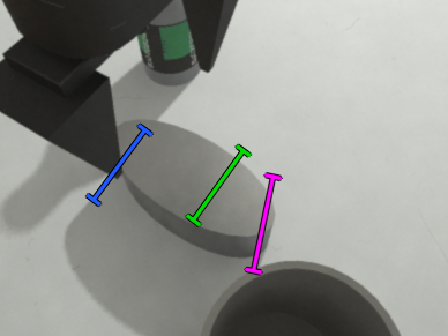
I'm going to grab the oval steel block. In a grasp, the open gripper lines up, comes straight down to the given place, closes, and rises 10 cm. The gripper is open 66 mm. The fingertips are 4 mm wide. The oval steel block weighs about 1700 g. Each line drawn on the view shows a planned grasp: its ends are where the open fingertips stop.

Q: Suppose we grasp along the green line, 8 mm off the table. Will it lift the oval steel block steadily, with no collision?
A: No.
